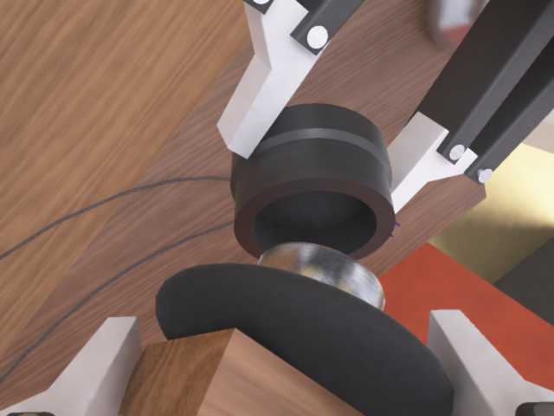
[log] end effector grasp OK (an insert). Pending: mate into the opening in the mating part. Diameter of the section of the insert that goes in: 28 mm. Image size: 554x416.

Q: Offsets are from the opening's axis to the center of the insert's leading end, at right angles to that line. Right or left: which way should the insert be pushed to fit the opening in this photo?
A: It should be pushed to the left.
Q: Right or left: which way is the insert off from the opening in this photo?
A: It's off to the right.
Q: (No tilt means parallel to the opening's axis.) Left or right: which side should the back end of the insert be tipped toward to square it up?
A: Right
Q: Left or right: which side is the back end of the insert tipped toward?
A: Left
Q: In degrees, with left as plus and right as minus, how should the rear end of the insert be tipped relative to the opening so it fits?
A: -21°
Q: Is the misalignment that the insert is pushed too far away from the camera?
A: No
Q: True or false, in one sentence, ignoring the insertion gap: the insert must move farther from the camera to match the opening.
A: True, it must move farther from the camera.
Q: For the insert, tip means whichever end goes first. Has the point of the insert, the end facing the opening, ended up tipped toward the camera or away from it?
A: Away from it
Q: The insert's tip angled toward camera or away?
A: away
